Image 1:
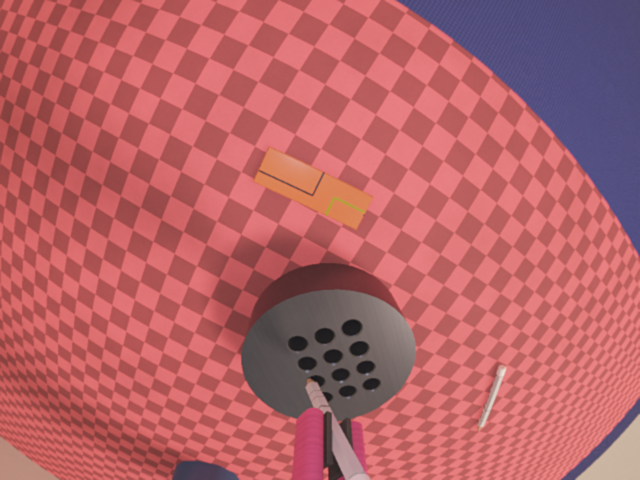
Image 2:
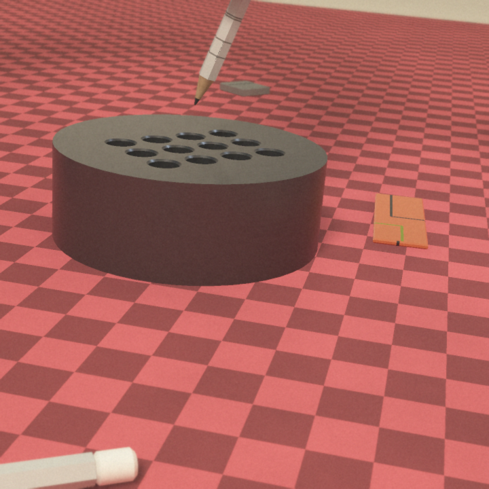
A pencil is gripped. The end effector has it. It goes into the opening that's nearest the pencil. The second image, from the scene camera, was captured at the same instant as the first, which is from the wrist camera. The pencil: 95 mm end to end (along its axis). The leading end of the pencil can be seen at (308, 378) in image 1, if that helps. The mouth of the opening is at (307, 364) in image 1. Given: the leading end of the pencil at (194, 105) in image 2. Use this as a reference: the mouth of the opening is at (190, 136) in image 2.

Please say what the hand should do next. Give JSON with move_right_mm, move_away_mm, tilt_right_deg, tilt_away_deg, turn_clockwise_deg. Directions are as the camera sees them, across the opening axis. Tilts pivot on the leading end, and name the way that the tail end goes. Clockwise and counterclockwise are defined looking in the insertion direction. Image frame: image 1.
{"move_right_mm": -0.4, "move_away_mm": 0.8, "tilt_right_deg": -10, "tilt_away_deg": 18, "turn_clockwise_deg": 0}
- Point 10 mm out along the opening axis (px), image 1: (307, 375)
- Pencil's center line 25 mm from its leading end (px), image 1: (317, 398)
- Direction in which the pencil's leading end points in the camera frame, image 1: [-0.22, 0.00, 0.98]
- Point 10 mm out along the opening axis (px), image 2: (192, 111)
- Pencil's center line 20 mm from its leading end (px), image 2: (214, 59)
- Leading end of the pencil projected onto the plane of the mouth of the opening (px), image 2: (192, 136)
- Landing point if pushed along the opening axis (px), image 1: (307, 363)
